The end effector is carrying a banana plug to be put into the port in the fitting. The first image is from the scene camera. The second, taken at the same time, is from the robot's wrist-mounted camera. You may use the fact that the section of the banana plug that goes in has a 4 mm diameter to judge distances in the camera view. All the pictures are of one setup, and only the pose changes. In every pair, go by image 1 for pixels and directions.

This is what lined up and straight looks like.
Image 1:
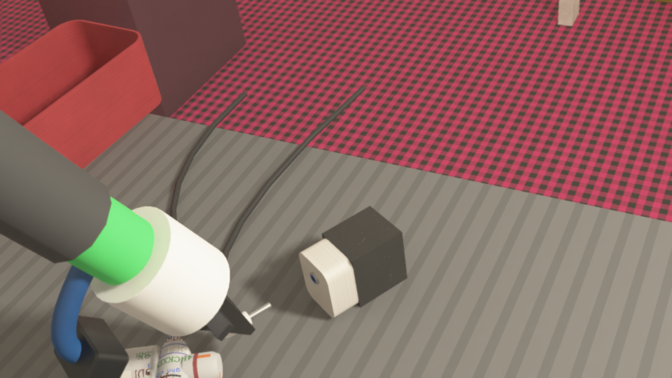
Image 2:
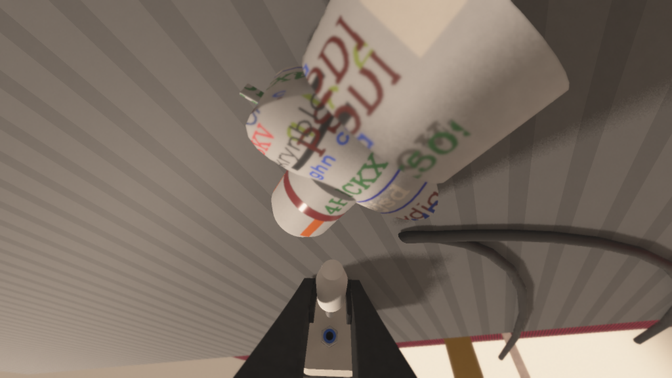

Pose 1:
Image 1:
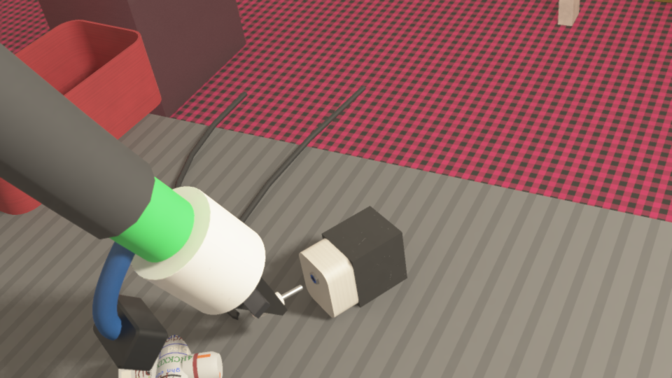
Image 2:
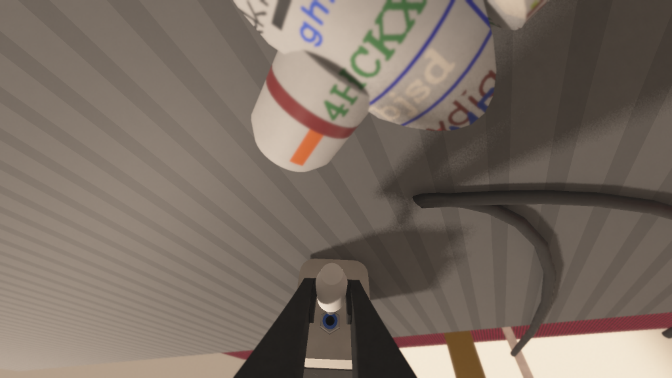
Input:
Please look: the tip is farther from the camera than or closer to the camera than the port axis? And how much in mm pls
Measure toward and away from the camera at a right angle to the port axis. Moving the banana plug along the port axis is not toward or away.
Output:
Farther, 1.0 mm
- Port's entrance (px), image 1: (313, 278)
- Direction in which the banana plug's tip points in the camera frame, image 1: [0.82, -0.41, 0.41]

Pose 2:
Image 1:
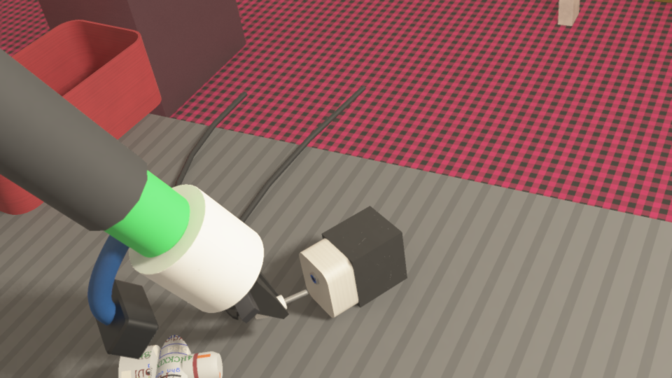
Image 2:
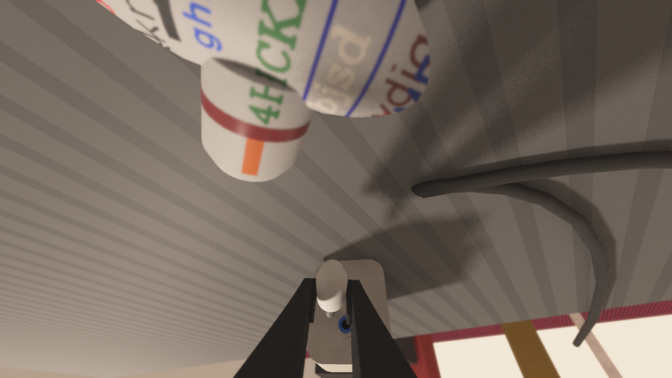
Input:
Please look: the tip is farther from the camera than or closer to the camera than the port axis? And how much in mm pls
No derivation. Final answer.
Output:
Closer, 2.3 mm
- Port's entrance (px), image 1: (313, 278)
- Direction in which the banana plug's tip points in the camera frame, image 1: [0.90, -0.37, 0.23]

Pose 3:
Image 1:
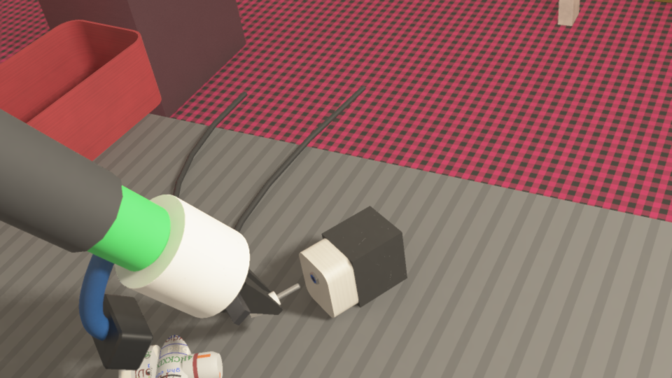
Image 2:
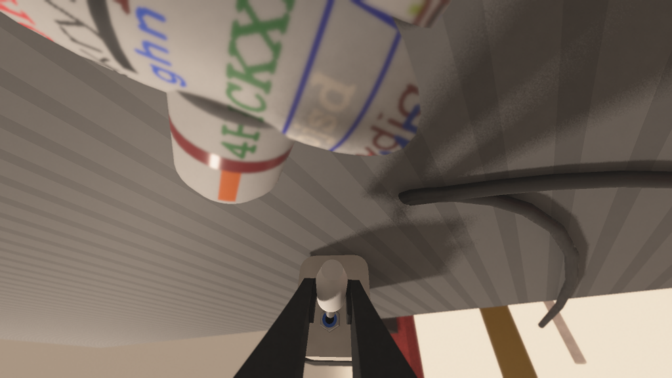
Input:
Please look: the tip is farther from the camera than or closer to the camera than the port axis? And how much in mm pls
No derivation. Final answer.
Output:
Farther, 1.3 mm
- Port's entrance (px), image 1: (313, 278)
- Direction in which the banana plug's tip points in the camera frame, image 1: [0.86, -0.46, 0.20]

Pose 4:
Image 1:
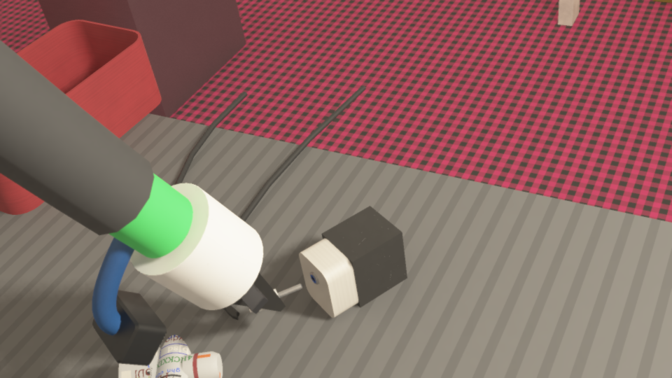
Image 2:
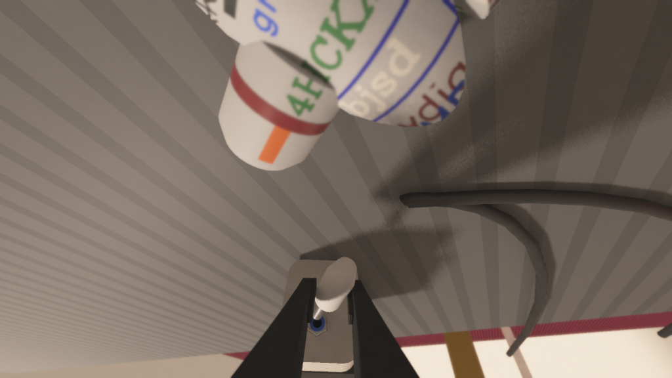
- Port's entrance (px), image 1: (313, 278)
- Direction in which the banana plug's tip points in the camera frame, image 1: [0.92, -0.37, 0.13]

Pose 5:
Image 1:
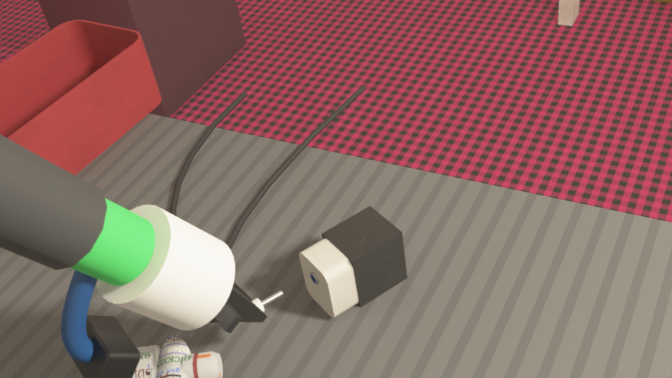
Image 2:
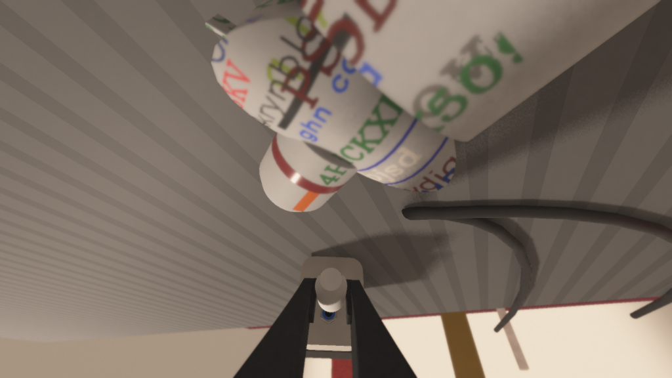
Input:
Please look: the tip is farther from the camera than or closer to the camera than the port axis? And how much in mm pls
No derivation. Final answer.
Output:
Closer, 1.3 mm
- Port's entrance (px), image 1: (313, 278)
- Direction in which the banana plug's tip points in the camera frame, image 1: [0.81, -0.42, 0.41]
